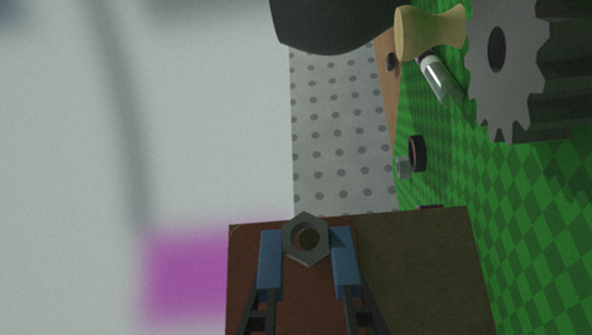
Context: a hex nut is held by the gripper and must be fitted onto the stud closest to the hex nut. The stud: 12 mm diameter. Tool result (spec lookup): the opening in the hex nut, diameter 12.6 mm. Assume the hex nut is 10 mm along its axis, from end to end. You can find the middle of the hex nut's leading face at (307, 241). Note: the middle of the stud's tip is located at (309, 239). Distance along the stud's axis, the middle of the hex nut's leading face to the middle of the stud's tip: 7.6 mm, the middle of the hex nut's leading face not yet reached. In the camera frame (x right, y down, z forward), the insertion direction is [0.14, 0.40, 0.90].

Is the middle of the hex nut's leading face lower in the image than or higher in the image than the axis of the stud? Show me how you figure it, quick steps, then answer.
Leading end at (307, 241), stud at (309, 239)
Gap along the axis ≈ 7.6 mm
Pushed straight on, it lands at (309, 245)
Its miss has a component of 6.3 px down in the image
Scale that way ≈ 2.15 px/mm
Offset = 6.3 / 2.15 = 2.9 mm
So: Lower

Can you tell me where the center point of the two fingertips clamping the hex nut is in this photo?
(306, 234)

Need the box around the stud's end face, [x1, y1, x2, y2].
[297, 227, 322, 251]

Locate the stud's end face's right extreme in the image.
(322, 238)

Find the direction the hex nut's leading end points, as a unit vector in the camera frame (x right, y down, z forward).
[0.14, 0.40, 0.90]

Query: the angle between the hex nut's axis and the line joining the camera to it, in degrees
15°

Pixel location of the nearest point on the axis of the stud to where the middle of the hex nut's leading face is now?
(307, 235)
